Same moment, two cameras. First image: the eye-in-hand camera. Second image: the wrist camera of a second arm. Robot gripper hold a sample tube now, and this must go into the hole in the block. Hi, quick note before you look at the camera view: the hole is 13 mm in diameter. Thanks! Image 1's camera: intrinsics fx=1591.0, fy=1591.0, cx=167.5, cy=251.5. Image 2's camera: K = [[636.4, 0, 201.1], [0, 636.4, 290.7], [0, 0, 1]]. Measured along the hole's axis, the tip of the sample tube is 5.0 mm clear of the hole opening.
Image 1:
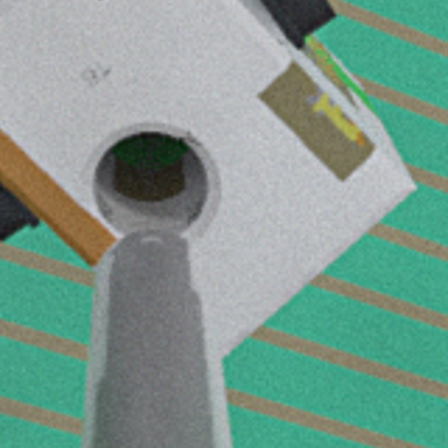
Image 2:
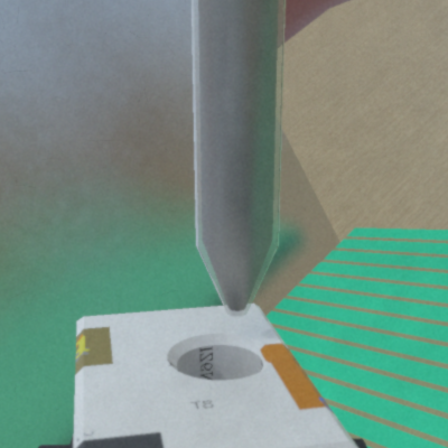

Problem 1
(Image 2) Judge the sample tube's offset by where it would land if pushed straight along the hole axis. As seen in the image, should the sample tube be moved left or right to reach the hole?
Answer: Left
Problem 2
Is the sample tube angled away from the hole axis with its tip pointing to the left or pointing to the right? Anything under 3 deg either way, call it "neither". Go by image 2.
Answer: neither
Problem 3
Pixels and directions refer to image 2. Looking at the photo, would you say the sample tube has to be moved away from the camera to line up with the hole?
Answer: No
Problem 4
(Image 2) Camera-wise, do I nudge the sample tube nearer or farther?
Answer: nearer
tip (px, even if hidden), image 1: (152, 249)
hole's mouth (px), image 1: (150, 190)
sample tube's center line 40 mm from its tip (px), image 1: (155, 406)
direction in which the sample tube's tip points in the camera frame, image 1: [-0.02, -0.34, 0.94]
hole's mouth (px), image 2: (219, 354)
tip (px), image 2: (237, 312)
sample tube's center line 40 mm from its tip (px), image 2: (238, 32)
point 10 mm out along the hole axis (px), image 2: (219, 292)
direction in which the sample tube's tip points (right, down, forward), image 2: [0.02, 0.94, 0.35]
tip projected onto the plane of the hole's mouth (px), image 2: (236, 342)
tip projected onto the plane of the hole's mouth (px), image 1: (151, 234)
